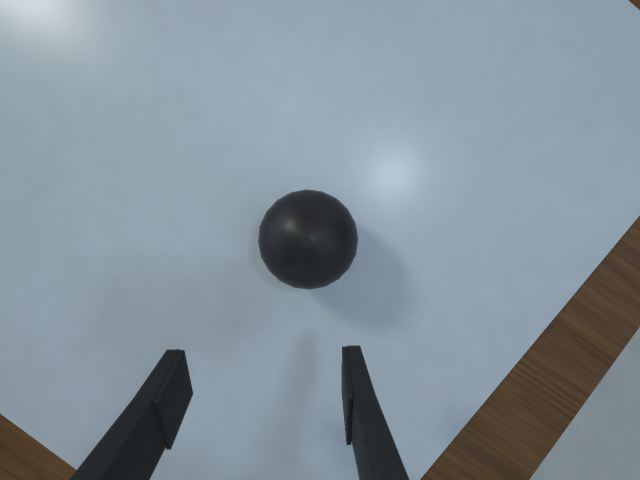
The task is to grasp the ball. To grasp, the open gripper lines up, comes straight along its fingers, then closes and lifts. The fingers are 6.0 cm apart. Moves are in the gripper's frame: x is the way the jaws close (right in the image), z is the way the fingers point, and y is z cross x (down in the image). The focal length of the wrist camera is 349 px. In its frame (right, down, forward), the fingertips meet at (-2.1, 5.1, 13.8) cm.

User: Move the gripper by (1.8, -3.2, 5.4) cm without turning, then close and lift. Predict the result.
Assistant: It's held firmly, and lifts cleanly.

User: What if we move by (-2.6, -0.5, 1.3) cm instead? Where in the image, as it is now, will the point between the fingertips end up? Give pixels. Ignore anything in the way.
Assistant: (206, 339)

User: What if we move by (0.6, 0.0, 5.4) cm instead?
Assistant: (289, 296)

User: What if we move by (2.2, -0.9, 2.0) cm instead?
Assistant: (320, 320)

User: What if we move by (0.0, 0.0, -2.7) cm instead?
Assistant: (255, 431)

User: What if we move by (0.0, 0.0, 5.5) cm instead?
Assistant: (278, 295)

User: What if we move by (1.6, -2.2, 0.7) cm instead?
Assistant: (305, 312)

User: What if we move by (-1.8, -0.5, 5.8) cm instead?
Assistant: (245, 285)
